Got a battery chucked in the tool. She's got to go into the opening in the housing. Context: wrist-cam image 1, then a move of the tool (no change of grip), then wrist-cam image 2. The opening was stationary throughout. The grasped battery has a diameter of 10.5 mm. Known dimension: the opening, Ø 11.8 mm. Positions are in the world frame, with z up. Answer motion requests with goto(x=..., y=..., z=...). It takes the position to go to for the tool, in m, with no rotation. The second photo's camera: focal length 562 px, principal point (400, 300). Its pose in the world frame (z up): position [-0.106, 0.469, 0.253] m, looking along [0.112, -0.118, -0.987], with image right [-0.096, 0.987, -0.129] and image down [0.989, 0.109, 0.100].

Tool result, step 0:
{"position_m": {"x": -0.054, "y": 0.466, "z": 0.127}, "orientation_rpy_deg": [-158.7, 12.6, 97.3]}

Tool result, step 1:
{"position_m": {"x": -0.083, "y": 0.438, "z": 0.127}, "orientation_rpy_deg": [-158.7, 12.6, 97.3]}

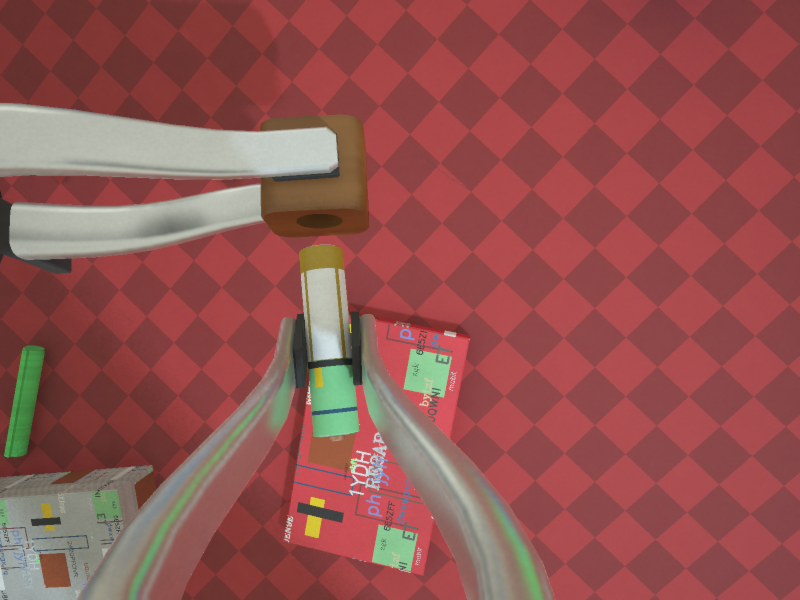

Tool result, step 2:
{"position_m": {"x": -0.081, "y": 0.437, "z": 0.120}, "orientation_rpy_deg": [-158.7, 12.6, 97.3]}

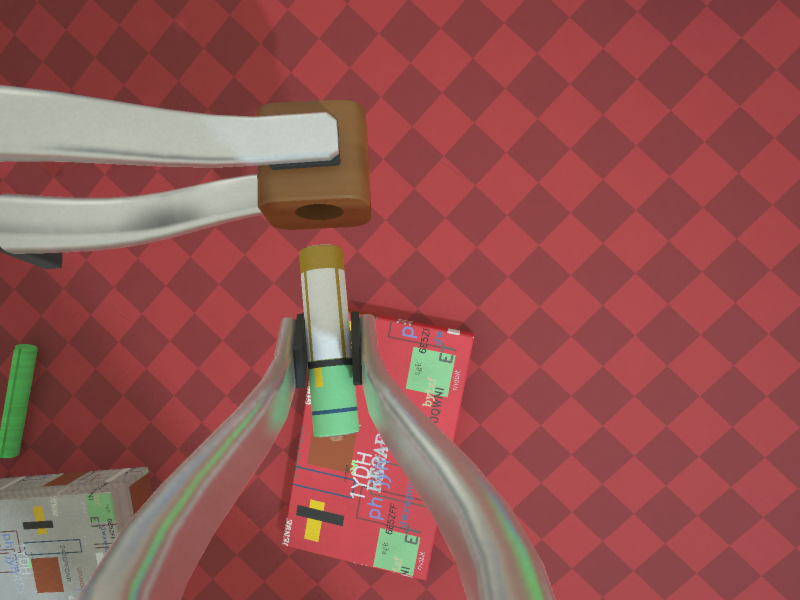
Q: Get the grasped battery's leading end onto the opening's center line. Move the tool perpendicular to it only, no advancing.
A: goto(x=-0.082, y=0.437, z=0.122)
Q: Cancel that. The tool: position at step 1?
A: {"x": -0.083, "y": 0.438, "z": 0.127}
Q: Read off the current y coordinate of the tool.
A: 0.437 m
